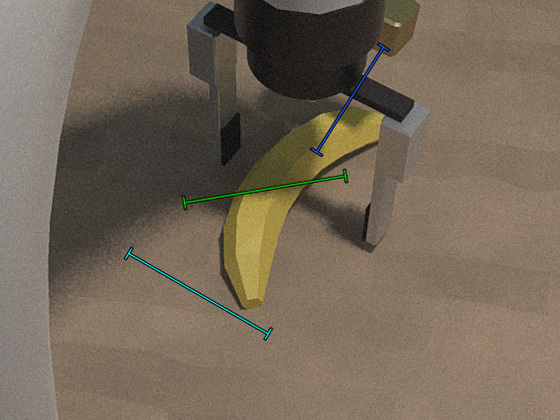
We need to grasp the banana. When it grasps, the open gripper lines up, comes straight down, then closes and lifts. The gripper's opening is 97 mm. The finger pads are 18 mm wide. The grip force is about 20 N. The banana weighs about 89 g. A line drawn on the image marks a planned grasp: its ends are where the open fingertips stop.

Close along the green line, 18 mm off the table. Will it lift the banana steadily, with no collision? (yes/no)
no
